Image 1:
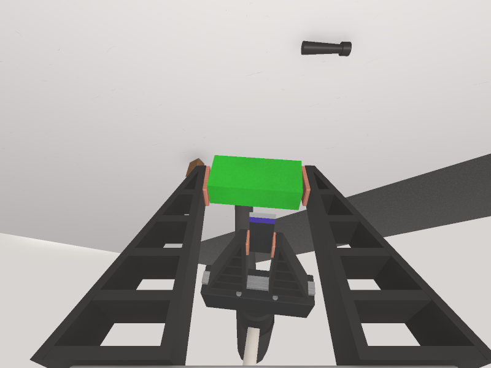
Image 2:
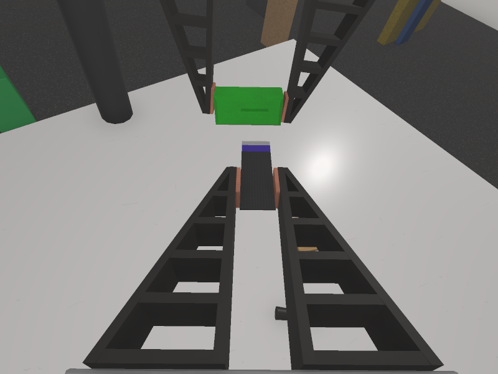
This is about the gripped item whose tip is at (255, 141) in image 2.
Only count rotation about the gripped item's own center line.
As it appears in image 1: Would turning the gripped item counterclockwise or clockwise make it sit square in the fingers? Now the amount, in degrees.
0°
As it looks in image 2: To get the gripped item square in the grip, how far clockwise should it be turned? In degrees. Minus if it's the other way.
0
